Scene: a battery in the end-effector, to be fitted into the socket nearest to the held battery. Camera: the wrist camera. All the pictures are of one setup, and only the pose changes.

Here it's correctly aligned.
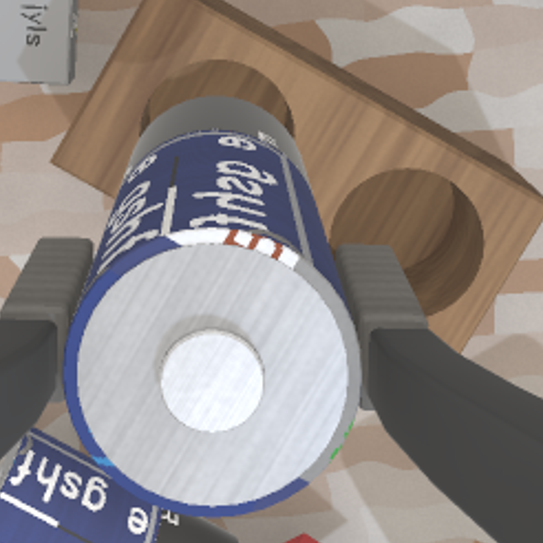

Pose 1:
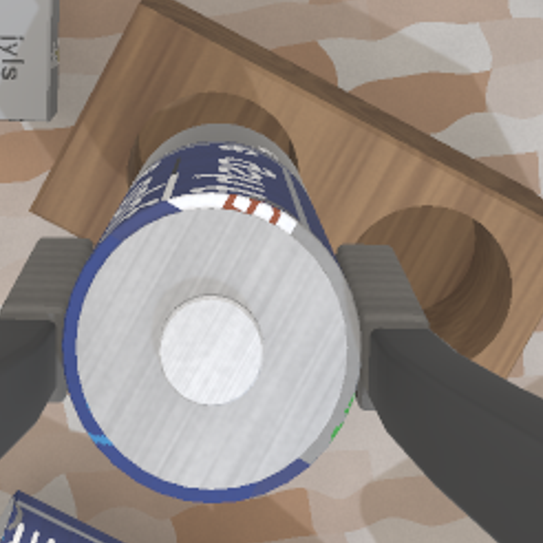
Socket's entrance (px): (213, 177)
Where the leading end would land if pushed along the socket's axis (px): (219, 188)

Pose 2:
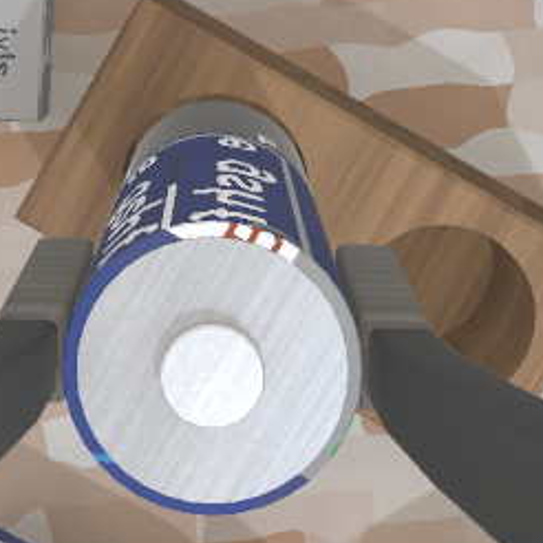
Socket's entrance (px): (214, 186)
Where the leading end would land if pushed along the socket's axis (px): (216, 188)

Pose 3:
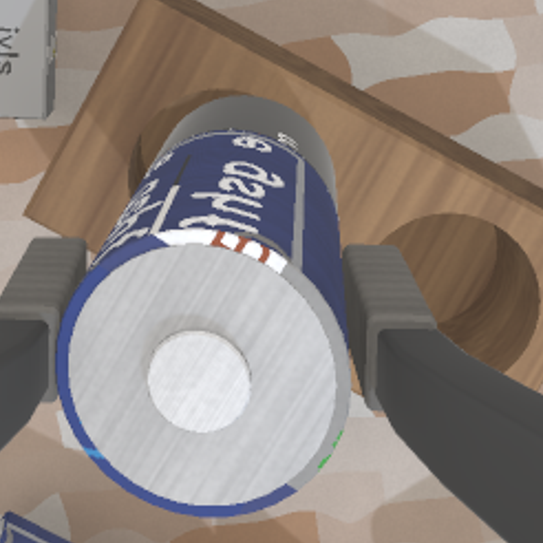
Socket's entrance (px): (220, 180)
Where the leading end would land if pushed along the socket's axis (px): (245, 179)

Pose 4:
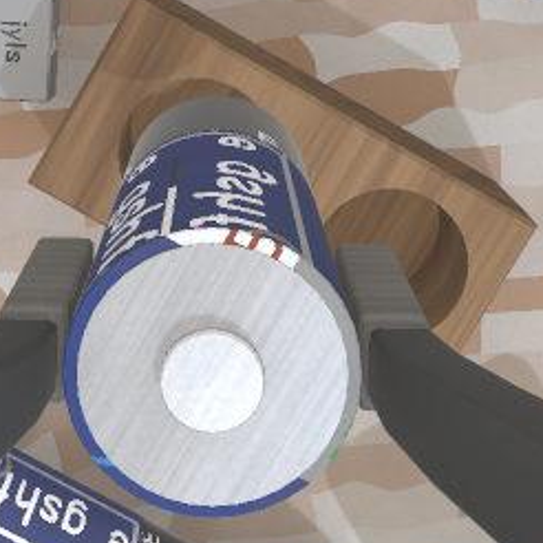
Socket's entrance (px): (197, 156)
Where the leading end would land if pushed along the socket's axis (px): (217, 140)

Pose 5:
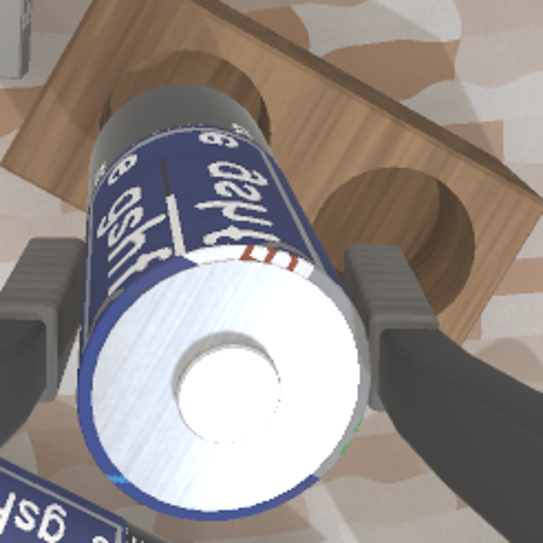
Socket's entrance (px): (185, 134)
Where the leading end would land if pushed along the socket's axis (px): (180, 145)
